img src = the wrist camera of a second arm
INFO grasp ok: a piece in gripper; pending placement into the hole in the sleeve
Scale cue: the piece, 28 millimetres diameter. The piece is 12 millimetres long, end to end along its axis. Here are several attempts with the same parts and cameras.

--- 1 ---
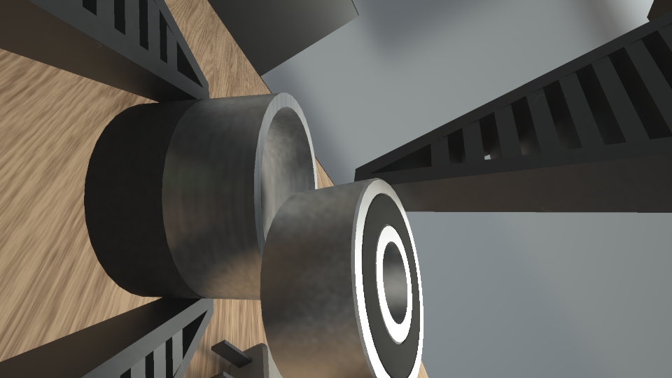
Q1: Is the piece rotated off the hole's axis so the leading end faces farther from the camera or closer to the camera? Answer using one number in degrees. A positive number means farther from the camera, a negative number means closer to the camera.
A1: 14.4
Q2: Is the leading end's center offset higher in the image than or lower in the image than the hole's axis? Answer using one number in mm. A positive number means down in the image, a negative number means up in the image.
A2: 13.9
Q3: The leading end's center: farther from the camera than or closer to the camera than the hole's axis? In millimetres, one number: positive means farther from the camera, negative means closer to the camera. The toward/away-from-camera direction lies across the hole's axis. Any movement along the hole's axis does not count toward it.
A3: -5.1
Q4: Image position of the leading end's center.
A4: [319, 287]

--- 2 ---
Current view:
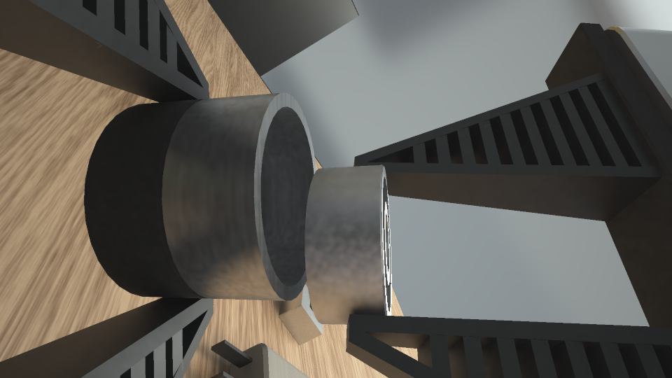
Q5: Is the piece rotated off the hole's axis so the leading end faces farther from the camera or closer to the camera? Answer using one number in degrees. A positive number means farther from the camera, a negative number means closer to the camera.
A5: -0.5
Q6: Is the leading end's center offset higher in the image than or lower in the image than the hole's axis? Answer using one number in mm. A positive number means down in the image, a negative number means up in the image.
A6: 8.3
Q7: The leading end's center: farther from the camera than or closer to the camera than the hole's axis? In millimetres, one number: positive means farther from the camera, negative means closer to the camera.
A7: 9.0
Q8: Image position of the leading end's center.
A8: [324, 243]

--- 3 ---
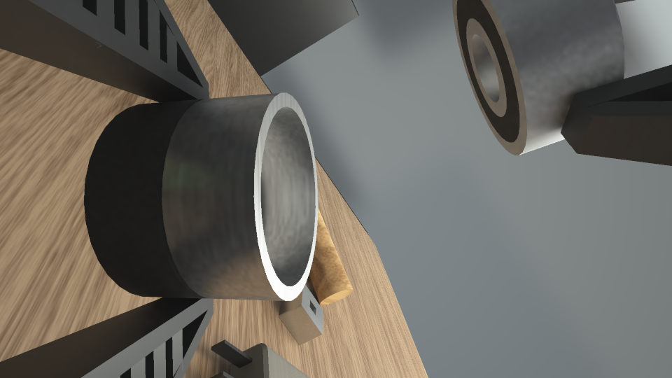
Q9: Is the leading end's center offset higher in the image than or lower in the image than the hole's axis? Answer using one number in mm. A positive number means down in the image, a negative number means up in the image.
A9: -18.3
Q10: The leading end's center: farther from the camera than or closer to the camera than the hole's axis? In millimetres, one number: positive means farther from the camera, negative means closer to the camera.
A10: 3.4
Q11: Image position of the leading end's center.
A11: [485, 69]

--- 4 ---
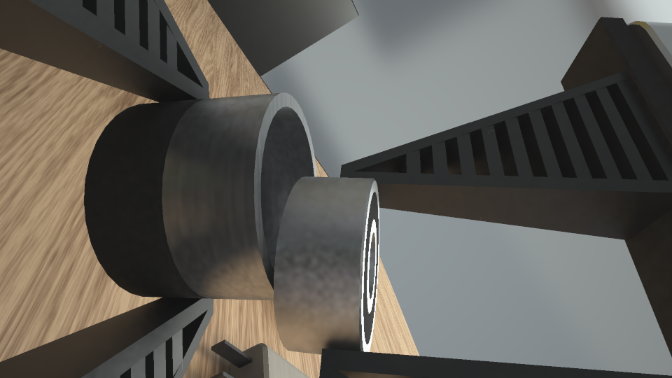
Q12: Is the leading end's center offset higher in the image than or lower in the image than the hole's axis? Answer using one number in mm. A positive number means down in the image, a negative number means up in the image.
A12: 10.6
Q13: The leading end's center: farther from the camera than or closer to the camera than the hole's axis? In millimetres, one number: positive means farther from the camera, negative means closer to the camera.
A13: 1.9
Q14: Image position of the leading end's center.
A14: [303, 260]

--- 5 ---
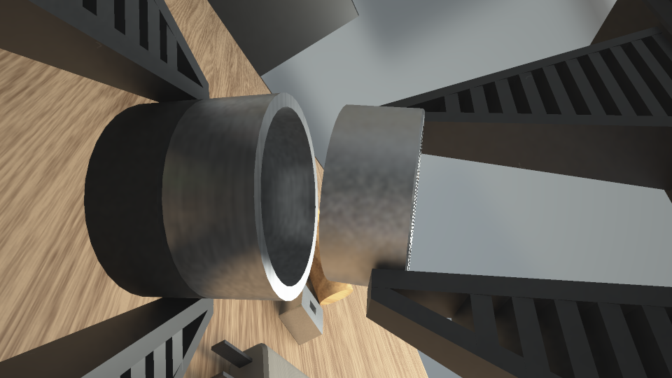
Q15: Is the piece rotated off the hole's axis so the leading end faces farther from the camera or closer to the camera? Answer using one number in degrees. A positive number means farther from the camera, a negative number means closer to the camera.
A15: 1.8
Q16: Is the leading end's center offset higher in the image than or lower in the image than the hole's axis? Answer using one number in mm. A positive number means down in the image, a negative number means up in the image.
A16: -0.3
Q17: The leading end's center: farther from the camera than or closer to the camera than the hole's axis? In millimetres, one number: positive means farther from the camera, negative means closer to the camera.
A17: 0.3
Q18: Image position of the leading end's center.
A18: [343, 192]
